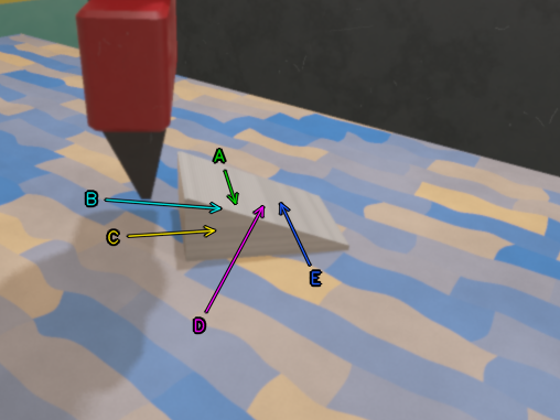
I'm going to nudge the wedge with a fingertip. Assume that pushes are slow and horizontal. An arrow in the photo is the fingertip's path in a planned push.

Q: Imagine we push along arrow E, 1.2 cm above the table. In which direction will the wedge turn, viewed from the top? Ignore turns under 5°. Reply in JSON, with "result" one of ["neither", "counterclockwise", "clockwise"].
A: {"result": "counterclockwise"}
